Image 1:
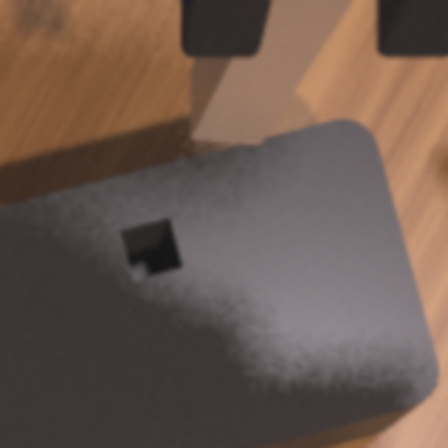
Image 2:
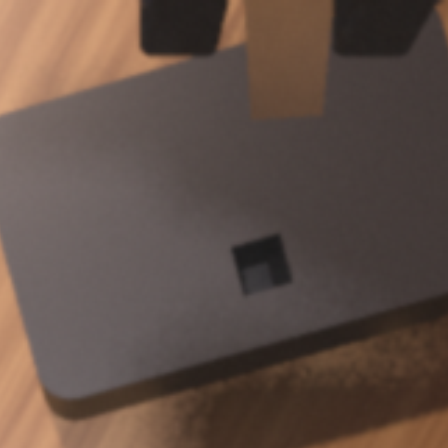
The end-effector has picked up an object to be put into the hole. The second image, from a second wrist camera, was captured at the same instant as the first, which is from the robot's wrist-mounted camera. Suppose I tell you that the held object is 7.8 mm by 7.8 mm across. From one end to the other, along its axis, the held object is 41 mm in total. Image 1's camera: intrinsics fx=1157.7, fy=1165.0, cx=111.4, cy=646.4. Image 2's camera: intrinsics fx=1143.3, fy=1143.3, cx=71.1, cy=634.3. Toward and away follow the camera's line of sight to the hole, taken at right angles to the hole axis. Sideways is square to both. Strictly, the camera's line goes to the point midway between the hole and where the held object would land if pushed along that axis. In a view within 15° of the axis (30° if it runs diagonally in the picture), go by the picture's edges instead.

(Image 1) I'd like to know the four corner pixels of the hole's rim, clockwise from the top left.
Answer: (119, 230), (169, 217), (183, 267), (133, 280)
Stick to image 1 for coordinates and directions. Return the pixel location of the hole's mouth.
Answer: (151, 249)
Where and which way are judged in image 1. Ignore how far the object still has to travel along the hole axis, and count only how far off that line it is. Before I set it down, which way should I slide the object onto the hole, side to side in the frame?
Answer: Left
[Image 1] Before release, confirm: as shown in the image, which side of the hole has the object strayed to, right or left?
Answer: Right
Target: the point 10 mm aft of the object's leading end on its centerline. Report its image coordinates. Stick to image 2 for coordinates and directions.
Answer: (287, 41)
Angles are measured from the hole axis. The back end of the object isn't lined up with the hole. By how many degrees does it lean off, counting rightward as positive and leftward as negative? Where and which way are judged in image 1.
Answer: +8°
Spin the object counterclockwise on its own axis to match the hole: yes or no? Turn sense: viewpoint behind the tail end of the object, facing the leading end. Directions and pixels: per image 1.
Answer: yes
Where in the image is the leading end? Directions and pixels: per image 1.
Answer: (224, 109)
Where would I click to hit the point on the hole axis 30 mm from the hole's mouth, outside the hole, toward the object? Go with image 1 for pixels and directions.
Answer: (167, 166)
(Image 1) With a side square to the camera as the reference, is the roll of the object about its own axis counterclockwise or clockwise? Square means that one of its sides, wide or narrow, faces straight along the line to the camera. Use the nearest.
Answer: counterclockwise
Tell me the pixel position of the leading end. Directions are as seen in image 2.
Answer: (286, 83)
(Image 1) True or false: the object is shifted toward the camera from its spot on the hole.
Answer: True
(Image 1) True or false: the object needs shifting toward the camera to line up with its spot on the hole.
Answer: False
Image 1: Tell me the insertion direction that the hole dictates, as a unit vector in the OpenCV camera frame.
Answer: [-0.03, 0.02, 1.00]
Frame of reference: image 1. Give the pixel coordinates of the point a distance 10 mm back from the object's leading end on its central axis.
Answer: (251, 59)
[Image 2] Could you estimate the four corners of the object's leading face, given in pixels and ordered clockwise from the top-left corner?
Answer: (255, 53), (319, 48), (318, 112), (254, 117)
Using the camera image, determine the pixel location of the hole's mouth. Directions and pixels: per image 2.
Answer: (261, 264)
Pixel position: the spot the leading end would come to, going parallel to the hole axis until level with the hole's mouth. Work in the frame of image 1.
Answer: (179, 274)
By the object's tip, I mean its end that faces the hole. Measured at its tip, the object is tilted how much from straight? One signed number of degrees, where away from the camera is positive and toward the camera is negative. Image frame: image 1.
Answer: -3°
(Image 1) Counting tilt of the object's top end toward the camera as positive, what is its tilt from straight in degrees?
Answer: -3°
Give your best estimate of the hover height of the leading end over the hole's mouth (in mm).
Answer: 53.6
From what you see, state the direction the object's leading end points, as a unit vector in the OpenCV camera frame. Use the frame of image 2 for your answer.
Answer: [0.18, -0.04, 0.98]
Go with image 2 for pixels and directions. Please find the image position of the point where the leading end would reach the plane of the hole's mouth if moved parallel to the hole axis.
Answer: (234, 240)
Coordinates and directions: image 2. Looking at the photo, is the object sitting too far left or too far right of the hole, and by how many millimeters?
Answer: Too far left, 5.4 mm
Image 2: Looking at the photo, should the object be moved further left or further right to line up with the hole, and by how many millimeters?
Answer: Further right, 5.4 mm
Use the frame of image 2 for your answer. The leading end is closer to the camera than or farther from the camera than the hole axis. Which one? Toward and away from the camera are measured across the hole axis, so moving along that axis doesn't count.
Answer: farther
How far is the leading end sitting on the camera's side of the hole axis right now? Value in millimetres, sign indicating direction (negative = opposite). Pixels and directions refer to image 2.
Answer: -2.1
